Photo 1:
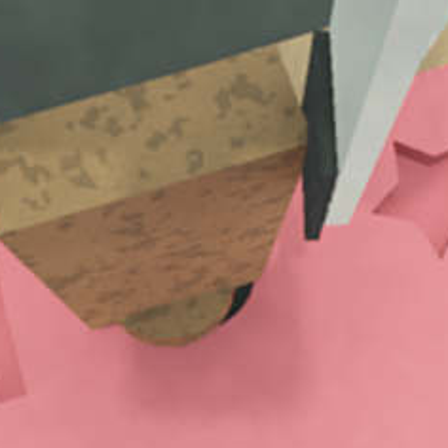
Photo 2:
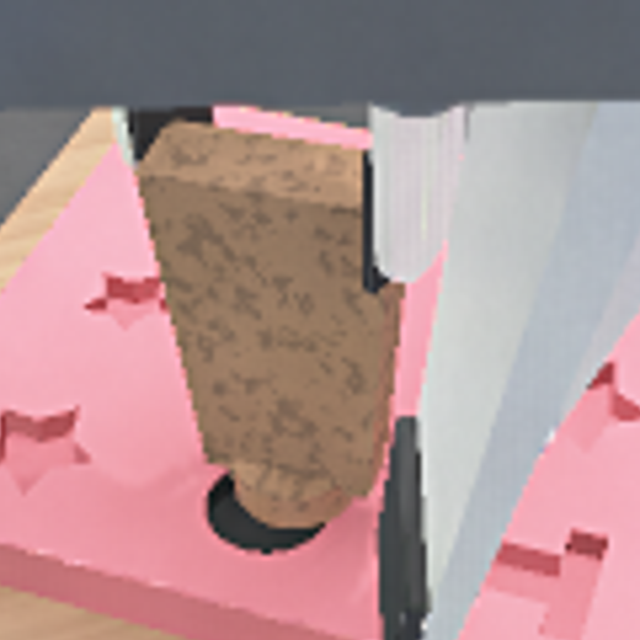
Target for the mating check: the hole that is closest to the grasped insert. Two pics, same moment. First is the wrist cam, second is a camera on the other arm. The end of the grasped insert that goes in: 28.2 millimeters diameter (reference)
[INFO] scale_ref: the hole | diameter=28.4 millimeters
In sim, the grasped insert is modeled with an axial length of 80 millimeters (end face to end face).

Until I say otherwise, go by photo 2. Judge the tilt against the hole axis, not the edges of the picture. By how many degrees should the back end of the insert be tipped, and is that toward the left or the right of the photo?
3°, toward the right.
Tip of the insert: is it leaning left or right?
Right.
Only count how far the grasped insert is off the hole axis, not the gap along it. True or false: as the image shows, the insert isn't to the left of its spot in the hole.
True
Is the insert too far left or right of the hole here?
right
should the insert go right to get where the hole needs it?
no
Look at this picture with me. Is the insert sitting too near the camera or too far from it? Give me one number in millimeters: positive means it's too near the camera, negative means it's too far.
-1.1 mm
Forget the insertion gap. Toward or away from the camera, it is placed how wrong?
Too far away from the camera
